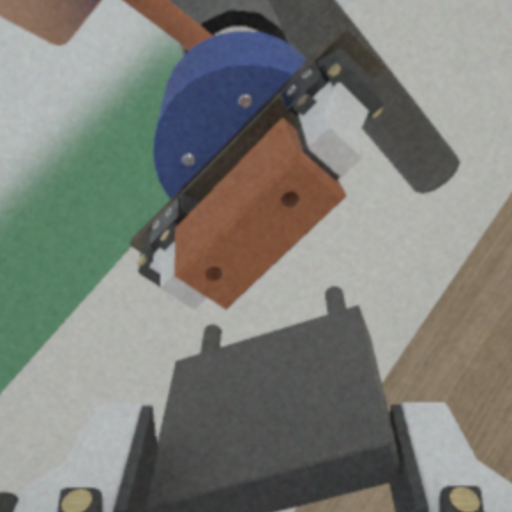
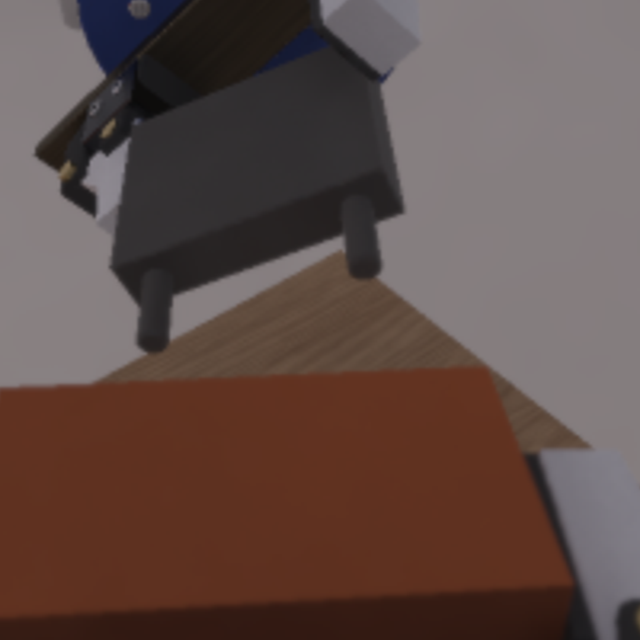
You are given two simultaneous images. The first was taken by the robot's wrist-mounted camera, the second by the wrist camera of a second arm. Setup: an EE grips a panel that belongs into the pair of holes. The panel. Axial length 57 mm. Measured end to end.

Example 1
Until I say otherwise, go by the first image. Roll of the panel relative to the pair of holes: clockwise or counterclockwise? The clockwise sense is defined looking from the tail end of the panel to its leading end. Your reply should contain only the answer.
Clockwise

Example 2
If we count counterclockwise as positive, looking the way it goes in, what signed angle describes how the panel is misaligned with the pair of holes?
-26°

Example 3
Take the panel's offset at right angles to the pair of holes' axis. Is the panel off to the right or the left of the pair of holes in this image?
The right

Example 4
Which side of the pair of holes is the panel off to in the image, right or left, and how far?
Right, 2 mm

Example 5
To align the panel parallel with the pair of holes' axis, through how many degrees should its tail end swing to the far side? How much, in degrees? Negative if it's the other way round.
4

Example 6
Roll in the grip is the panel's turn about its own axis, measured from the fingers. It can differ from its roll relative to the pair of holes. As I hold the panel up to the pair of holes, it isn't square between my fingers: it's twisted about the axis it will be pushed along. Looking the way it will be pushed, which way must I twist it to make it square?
Clockwise

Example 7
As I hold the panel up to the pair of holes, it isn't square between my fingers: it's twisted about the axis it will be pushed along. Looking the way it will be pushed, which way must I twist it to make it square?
Clockwise

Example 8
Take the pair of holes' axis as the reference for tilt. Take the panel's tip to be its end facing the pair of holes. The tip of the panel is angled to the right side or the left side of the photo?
It is angled to the right side.

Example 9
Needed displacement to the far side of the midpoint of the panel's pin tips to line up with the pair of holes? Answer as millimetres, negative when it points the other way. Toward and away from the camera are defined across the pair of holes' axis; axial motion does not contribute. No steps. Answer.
-6

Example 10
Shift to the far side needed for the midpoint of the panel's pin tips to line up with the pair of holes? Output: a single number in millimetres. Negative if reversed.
-6

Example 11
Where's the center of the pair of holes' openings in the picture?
(251, 237)

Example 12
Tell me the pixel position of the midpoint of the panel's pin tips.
(272, 311)

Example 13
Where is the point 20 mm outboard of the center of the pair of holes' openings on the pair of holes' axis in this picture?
(257, 273)

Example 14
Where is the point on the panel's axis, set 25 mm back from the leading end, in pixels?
(272, 374)

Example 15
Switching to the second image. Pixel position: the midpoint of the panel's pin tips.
(255, 308)

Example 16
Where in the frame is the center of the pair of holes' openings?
(256, 424)

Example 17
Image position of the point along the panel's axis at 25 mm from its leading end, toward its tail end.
(254, 204)

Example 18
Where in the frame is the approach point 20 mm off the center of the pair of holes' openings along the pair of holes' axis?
(247, 322)

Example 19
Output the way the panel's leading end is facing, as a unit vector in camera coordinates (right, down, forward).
[0.01, 0.57, -0.82]

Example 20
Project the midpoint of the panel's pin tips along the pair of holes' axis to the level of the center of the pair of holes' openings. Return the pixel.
(272, 459)

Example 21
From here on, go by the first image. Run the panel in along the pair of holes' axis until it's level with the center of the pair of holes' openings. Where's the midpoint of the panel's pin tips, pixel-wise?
(260, 251)

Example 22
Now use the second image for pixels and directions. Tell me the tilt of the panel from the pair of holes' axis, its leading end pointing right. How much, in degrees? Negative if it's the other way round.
-4

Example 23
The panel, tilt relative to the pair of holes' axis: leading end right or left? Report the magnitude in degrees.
4° left
